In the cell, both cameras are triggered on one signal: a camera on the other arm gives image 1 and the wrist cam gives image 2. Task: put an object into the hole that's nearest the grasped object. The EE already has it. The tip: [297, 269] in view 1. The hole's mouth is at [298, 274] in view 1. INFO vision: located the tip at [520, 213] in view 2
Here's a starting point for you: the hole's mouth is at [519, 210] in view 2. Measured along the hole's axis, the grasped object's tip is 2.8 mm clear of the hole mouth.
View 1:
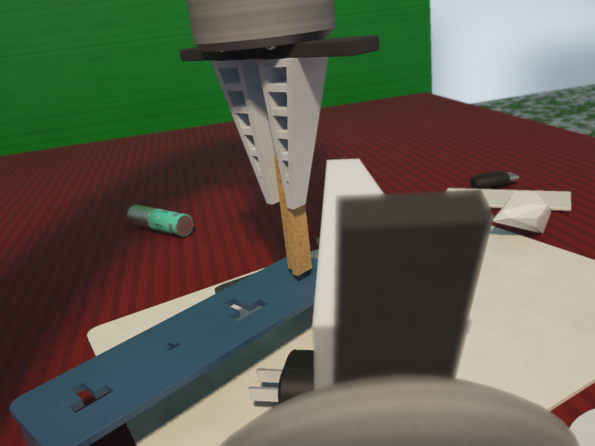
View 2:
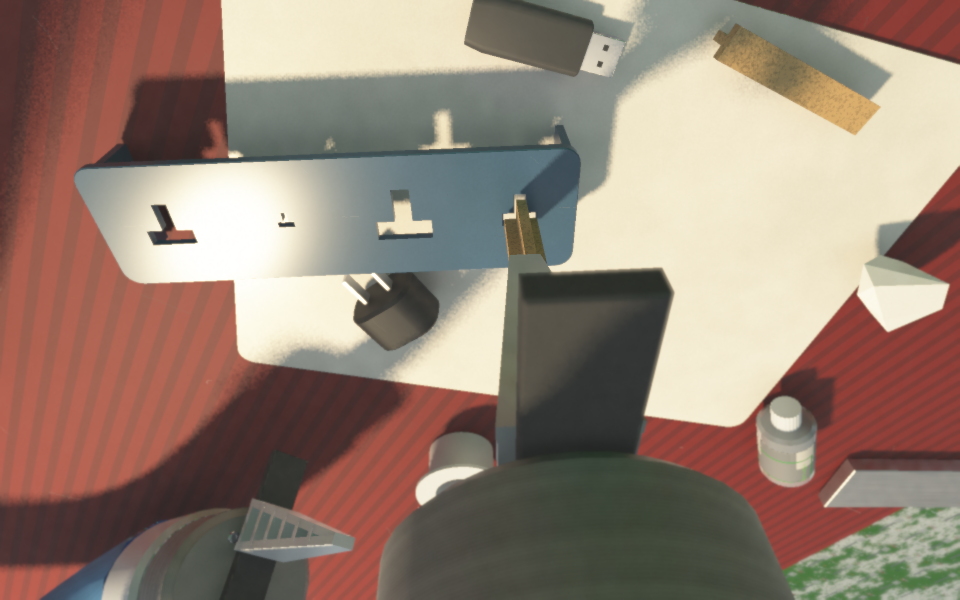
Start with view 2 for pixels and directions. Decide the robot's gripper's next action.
It's lined up and straight, so slide it straight in.

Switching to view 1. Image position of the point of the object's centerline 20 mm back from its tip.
[293, 235]

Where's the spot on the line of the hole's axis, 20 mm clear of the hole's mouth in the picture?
[294, 240]

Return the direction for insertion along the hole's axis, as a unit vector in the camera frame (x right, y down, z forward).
[0.11, 0.93, 0.36]

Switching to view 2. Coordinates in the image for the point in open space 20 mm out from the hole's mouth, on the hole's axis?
[525, 241]

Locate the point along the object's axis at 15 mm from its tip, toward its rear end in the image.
[524, 237]

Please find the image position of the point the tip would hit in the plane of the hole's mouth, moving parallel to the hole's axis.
[520, 209]

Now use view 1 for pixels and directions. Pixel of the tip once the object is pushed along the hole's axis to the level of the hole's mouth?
[298, 274]

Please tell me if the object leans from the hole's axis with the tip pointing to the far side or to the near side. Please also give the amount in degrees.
0°
